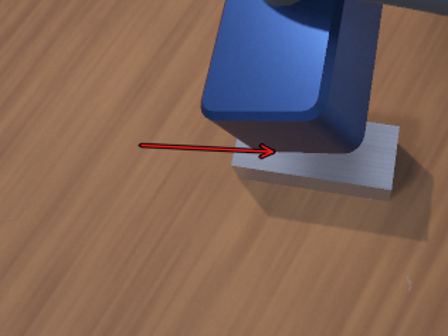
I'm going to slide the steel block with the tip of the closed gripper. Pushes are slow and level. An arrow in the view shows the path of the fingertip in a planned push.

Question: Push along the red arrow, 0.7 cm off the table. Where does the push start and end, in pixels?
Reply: From (140, 145) to (272, 151)

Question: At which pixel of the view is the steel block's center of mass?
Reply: (317, 152)

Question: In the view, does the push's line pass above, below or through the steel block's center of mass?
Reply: Through it

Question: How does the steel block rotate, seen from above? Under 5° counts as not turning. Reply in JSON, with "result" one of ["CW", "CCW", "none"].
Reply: {"result": "none"}
